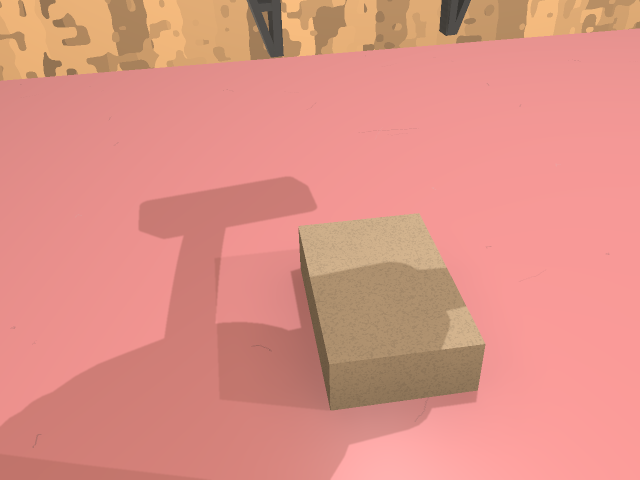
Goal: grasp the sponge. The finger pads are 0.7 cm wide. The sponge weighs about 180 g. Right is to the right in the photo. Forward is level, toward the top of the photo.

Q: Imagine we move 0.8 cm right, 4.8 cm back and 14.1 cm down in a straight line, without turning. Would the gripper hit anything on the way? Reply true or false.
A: true
